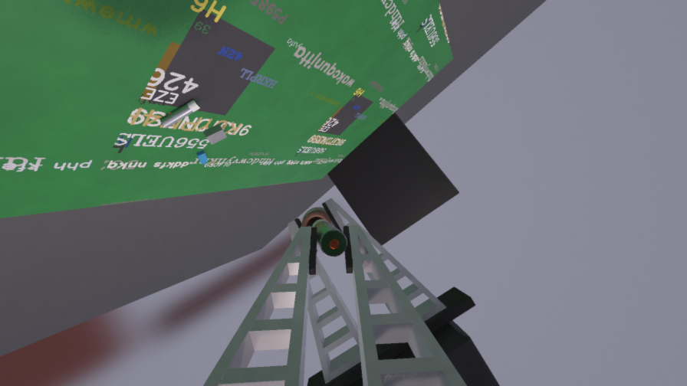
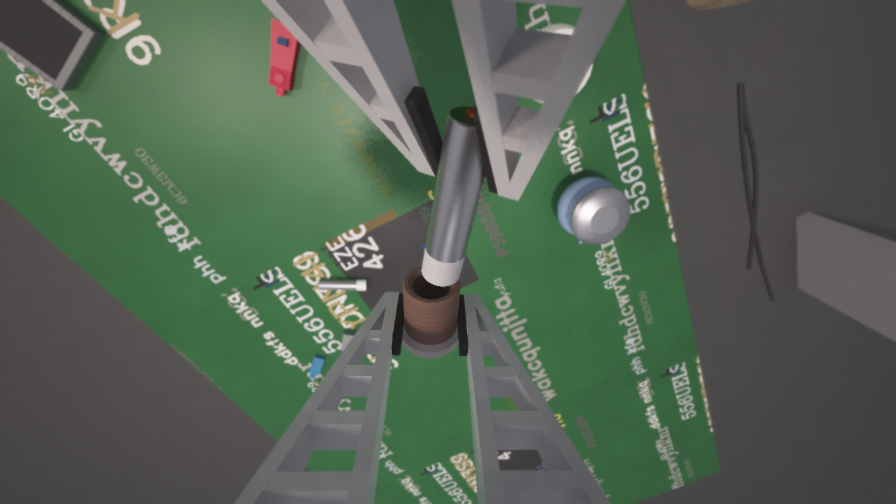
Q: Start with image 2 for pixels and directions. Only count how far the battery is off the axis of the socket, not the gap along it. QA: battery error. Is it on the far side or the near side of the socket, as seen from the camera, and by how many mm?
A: Near side, 2 mm
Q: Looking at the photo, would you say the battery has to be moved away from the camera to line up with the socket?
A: Yes
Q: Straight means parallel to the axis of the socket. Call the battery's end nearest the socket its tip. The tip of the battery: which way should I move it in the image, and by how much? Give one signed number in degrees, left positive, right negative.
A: -7°
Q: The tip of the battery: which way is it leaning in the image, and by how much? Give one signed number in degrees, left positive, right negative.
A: 7°
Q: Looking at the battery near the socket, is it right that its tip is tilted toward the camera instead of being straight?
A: No
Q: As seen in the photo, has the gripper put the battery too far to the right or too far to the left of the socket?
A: It has put it too far to the right.
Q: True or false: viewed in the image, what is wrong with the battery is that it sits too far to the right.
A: True
